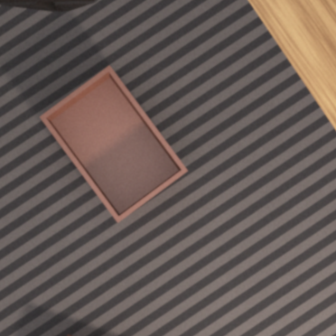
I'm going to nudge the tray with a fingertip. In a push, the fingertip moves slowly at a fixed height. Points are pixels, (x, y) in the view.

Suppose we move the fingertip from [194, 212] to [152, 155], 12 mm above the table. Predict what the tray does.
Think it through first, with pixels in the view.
In the view, it goes mostly up.
The center of mass is at [114, 145].
The push's line passes right of the center of mass.
Pushing up, right of the center of mass, turns it counterclockwise.
Answer: It slides, and turns counterclockwise by about 10° (seen from above).
